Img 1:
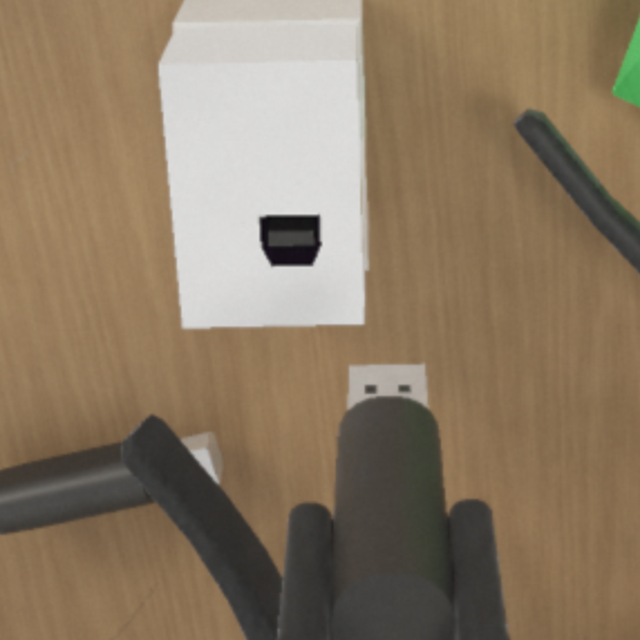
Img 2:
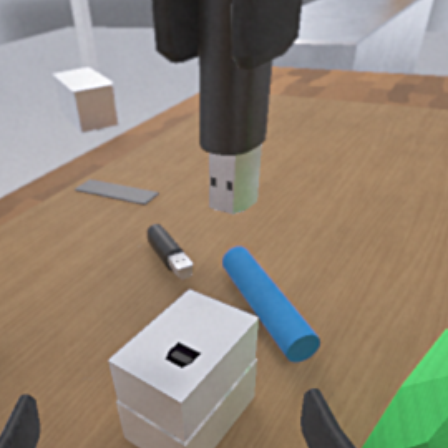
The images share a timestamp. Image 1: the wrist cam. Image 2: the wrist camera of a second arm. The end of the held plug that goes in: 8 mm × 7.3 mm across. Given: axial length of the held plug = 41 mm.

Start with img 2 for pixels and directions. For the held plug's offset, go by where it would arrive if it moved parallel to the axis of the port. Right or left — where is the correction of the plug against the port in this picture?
Left

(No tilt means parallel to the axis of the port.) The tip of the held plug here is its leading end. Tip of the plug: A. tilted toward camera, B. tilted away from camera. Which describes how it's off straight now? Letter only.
A

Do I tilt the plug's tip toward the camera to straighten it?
No.

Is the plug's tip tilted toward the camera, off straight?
Yes.

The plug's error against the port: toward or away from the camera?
Toward

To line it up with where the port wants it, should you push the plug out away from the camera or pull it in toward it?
Push out
